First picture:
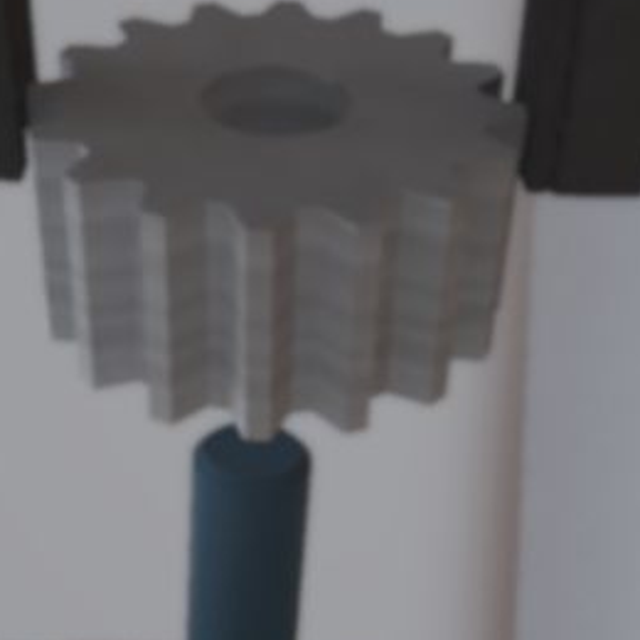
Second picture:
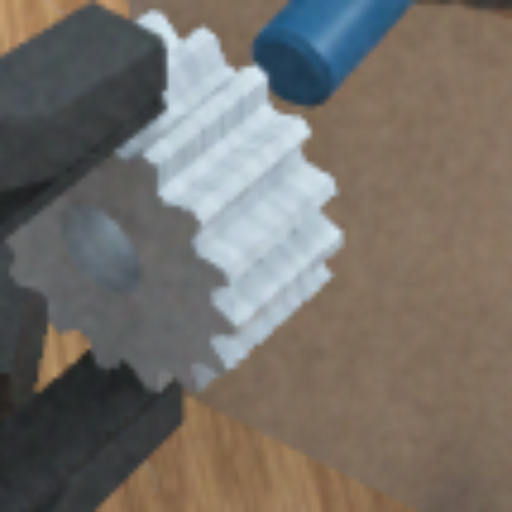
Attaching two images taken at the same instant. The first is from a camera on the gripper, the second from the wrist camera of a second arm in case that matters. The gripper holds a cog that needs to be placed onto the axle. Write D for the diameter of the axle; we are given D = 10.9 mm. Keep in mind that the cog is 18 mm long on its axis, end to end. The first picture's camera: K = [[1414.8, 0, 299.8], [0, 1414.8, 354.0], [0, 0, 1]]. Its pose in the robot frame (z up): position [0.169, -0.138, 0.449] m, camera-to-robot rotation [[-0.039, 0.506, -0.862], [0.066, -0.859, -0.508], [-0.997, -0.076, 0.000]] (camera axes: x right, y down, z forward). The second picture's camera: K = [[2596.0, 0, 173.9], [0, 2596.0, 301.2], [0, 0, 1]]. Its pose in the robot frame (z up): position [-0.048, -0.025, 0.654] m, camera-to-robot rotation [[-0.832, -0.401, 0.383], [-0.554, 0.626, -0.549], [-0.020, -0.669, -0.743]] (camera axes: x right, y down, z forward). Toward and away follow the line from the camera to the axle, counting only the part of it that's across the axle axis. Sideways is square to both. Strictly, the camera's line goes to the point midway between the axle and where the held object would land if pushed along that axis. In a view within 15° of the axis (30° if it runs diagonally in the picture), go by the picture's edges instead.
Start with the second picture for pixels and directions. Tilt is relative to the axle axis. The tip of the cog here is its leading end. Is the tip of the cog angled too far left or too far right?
Too far right
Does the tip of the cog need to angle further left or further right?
Further left
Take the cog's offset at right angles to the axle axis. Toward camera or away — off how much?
1.0 mm away from the camera.
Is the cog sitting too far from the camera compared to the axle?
Yes
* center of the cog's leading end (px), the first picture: (272, 293)
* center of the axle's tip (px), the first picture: (253, 447)
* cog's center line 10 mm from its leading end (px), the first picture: (274, 189)
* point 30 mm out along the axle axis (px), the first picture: (271, 133)
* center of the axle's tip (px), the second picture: (287, 73)
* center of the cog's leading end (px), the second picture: (206, 161)
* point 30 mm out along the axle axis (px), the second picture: (138, 234)
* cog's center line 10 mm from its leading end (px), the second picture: (147, 209)
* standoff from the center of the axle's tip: 16.0 mm
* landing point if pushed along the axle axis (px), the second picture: (283, 77)
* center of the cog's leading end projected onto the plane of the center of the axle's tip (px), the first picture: (262, 451)
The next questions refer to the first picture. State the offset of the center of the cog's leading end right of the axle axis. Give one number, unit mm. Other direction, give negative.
0.9
